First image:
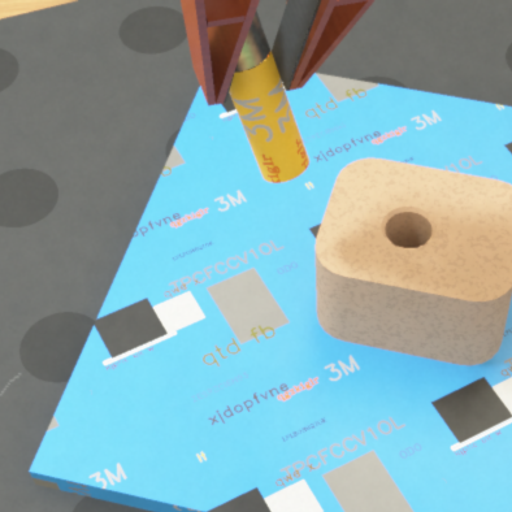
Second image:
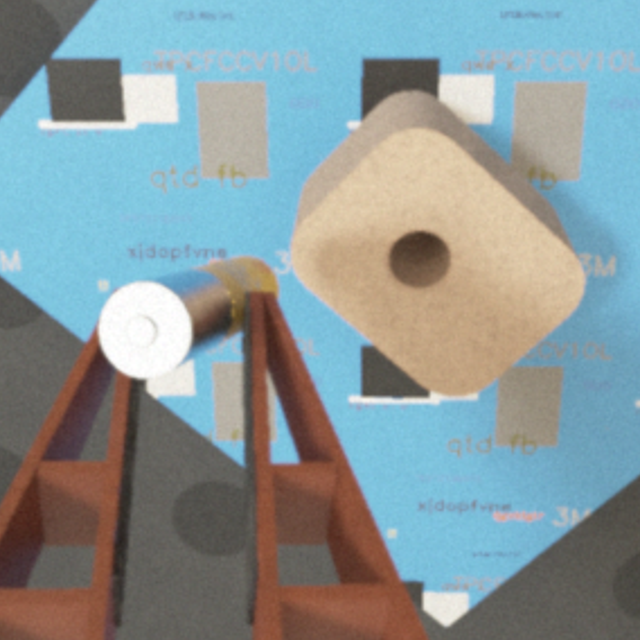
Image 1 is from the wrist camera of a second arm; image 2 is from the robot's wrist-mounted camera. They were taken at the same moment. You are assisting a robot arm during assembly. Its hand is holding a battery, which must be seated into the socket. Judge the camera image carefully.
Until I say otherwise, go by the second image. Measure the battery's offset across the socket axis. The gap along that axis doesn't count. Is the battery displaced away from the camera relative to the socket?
No

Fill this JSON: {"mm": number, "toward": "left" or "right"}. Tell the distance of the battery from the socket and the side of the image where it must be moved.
{"mm": 27.8, "toward": "right"}

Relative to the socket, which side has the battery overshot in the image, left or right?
Left

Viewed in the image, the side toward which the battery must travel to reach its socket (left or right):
Right

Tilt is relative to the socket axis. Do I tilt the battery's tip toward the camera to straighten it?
Yes.

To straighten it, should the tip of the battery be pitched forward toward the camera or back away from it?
The tip should be pitched forward toward the camera.

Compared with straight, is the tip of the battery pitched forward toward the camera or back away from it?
The tip is pitched back away from the camera.

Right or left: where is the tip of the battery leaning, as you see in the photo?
right

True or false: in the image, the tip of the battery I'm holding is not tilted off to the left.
True

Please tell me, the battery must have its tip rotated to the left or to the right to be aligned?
To the left.
